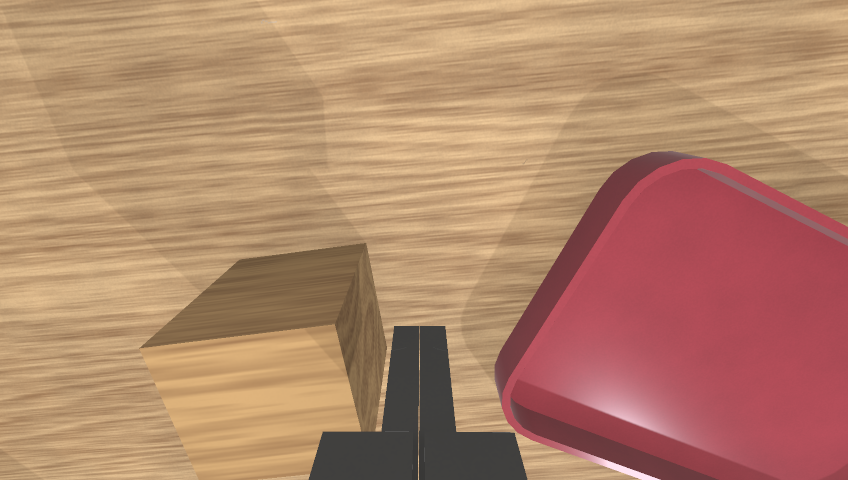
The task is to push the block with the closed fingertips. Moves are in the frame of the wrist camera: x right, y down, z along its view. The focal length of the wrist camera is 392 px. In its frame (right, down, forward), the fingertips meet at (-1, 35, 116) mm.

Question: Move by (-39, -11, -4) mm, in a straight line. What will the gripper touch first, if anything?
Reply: The block

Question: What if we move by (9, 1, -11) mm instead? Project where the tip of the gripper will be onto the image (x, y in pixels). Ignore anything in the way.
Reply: (452, 373)

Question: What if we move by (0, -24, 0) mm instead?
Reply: (419, 276)

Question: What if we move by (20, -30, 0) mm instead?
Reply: (487, 256)

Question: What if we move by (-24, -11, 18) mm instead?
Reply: (349, 310)

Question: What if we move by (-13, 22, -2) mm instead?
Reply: (373, 436)

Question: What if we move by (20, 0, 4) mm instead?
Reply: (484, 352)
